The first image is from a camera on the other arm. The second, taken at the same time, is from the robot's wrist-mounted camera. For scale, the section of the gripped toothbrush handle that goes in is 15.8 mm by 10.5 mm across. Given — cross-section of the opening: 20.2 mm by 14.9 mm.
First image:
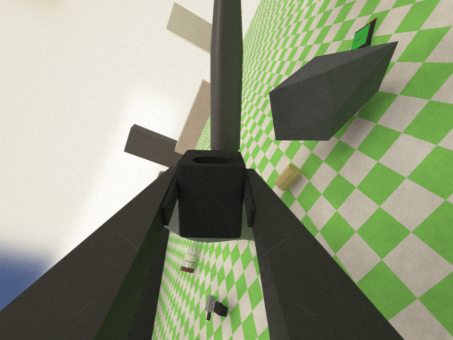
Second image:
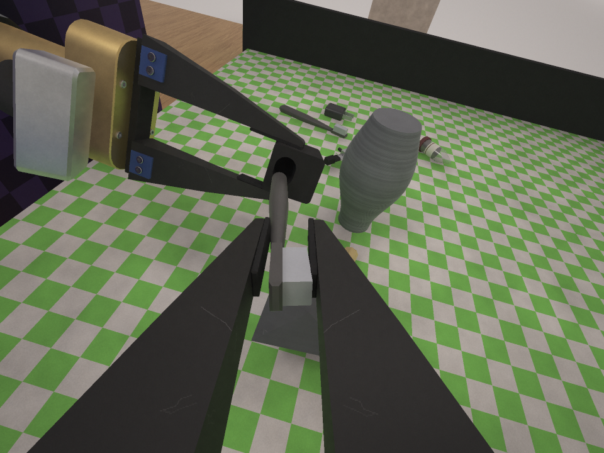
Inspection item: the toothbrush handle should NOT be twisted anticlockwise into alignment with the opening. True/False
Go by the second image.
True

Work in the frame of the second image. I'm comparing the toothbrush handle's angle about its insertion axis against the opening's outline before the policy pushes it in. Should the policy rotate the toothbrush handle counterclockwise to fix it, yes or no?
No.

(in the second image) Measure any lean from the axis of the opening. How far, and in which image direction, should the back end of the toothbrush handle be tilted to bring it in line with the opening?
2° to the left

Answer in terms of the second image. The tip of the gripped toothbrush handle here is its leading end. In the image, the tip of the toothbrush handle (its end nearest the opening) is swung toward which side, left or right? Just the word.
left

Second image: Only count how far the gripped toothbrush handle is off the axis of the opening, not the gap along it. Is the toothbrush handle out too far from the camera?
Yes

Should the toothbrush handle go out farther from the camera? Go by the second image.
No

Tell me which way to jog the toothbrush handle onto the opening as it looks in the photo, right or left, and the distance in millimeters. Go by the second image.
Right, 2.1 millimeters

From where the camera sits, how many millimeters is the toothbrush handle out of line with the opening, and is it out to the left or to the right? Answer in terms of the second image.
2.1 mm, to the left
